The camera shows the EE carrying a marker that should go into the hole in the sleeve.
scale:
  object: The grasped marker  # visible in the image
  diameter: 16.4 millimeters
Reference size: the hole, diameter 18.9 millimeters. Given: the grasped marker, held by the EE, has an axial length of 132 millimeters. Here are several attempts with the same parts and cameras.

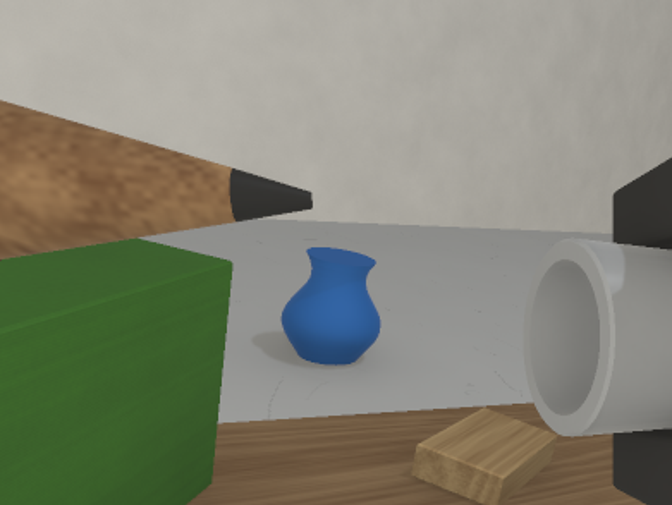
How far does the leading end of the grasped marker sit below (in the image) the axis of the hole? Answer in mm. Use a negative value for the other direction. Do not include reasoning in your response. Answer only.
-13
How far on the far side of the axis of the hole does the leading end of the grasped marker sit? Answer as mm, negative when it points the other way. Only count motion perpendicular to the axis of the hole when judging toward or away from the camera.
3
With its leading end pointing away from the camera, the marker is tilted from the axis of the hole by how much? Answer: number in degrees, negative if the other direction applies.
-12
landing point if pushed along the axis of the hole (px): [557, 231]

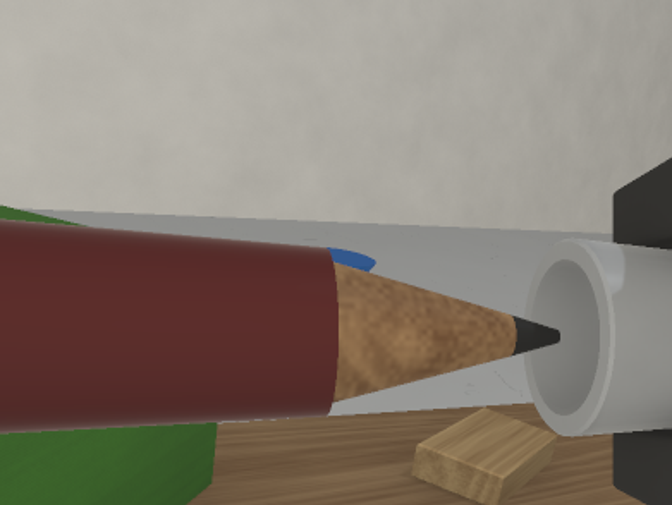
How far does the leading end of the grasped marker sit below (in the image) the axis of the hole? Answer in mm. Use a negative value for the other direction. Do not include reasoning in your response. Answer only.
0
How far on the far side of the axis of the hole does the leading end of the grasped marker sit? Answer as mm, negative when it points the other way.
0
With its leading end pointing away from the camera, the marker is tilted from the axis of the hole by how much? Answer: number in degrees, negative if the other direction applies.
0
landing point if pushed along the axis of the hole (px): [561, 336]

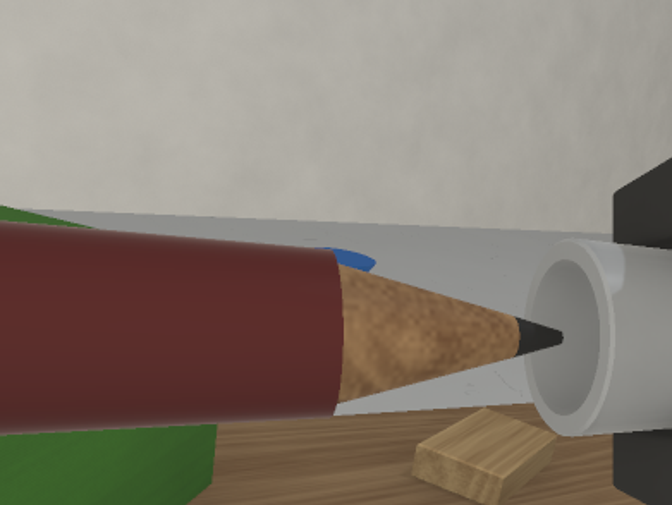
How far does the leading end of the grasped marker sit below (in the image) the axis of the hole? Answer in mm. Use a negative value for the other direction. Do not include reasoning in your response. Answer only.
0
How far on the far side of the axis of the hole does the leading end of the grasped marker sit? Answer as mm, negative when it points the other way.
0
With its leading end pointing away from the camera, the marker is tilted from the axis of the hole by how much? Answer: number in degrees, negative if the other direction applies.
0
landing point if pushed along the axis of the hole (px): [561, 337]

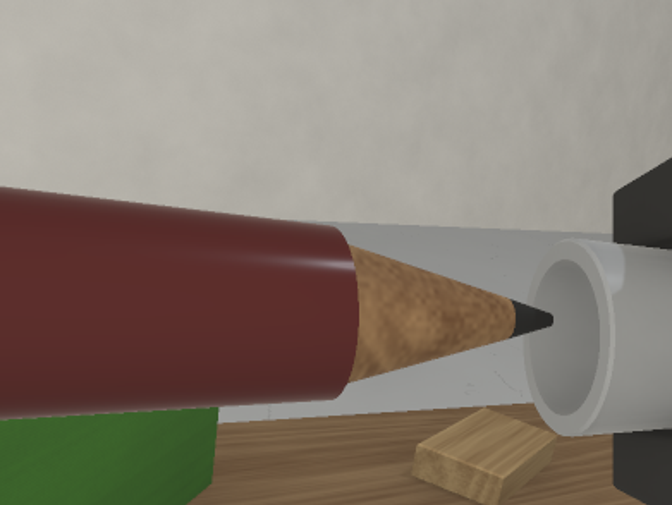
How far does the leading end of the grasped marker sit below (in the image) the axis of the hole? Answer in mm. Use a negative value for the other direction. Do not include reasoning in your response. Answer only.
-2
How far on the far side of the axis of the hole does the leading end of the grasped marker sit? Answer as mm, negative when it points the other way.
1
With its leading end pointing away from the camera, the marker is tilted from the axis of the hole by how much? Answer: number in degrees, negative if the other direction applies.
9
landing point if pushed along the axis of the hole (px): [556, 320]

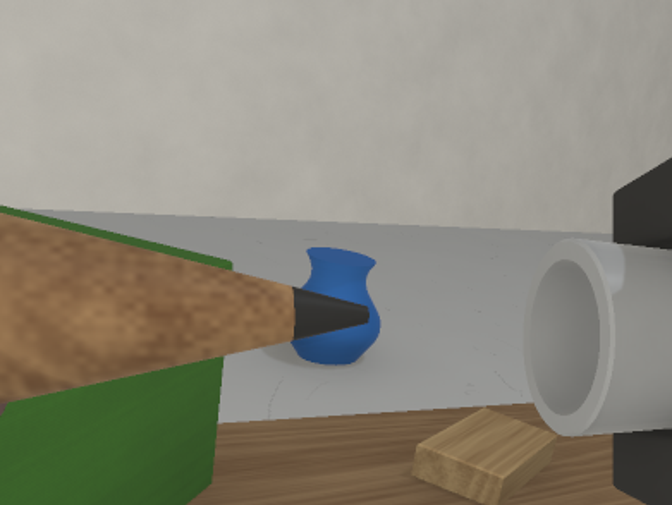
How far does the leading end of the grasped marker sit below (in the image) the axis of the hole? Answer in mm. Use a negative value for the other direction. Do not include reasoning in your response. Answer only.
-2
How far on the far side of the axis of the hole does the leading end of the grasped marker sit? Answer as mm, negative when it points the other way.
-4
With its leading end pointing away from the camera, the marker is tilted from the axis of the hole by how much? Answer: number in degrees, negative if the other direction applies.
-1
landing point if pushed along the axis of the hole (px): [577, 321]
